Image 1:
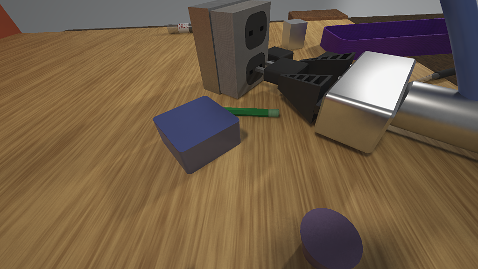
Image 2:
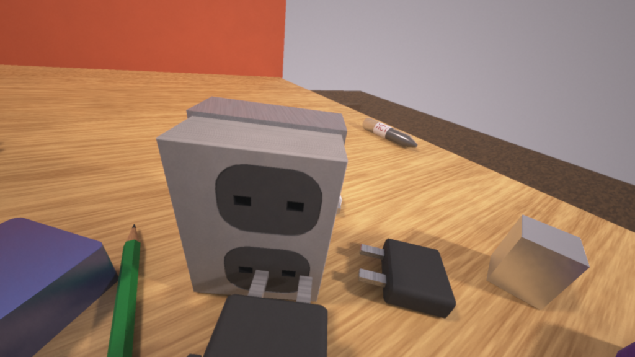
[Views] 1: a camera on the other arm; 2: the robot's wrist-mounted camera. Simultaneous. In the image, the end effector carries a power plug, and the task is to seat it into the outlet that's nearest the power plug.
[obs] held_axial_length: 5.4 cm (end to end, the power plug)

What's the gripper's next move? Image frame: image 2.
Tilt the power plug's rear end 3° right, pivoting on its tip. Move the power plug 8.8 mm left and 2.4 mm farther from the camera. Then push it straight in.
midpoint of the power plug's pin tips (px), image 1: (261, 65)
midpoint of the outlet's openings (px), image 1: (256, 68)
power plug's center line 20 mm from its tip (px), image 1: (274, 69)
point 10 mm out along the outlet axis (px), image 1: (262, 70)
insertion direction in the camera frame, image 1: [-0.79, -0.38, 0.48]
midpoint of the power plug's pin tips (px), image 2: (284, 275)
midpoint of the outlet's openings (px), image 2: (267, 271)
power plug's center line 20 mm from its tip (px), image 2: (276, 314)
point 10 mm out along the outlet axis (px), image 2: (263, 289)
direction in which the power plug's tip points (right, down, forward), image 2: [0.05, -0.52, 0.85]
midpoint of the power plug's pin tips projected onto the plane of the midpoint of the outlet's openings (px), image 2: (284, 271)
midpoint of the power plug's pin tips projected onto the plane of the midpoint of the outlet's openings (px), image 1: (259, 65)
